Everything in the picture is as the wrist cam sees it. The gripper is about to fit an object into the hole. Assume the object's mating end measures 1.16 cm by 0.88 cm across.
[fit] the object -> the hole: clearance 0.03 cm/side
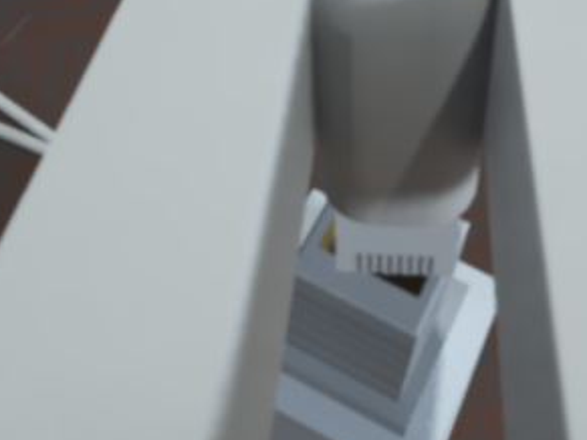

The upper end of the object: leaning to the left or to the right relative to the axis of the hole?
left

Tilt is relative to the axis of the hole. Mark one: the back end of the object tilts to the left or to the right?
left

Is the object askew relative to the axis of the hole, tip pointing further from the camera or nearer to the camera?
further

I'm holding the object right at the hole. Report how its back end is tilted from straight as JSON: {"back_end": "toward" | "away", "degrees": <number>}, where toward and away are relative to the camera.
{"back_end": "toward", "degrees": 3}

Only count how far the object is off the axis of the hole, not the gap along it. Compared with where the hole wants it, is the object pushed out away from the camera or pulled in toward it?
Pulled in

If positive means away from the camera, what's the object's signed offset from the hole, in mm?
-5.3 mm

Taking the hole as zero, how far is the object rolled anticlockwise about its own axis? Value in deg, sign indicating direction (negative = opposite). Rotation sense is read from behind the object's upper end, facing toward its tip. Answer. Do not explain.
23

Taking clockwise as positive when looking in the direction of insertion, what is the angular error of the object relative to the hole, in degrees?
-23°

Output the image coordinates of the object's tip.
(395,243)

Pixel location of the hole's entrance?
(381,244)

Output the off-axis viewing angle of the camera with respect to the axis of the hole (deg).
30°

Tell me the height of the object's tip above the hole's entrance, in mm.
10.1 mm

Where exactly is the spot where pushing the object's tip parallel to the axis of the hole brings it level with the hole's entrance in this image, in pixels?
(383,292)

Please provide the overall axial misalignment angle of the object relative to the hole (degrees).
6°
